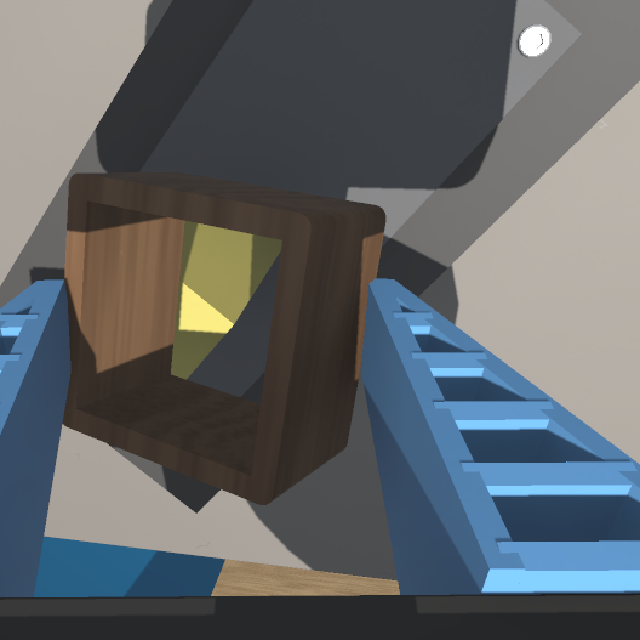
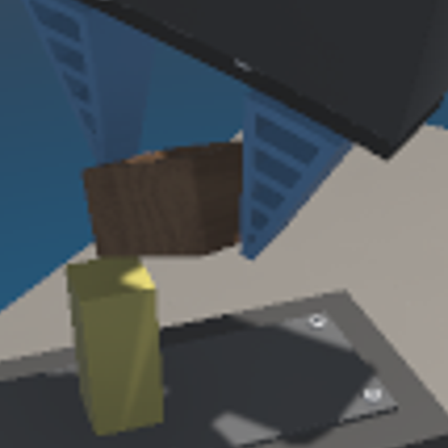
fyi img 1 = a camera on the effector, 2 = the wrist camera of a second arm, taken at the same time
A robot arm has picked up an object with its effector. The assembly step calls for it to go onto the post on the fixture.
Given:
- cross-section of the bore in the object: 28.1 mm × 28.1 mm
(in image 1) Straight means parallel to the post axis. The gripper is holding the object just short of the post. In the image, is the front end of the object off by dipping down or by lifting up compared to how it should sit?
down
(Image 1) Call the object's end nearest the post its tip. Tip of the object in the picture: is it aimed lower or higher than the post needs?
lower
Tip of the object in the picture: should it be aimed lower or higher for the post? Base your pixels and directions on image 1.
higher
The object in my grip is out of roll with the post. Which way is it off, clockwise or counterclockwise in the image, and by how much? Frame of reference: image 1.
Counterclockwise, by 35°.
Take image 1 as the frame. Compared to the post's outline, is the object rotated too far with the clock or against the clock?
against
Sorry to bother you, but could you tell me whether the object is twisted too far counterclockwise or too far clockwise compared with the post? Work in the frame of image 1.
Counterclockwise
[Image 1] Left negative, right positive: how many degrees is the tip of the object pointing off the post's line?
17°
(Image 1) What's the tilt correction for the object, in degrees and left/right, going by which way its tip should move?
17° left
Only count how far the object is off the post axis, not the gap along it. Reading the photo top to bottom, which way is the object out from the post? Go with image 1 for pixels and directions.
Toward the top
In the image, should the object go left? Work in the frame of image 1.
Yes
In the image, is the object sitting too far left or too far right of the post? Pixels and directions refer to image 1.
Right
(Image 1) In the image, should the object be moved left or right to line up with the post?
Left
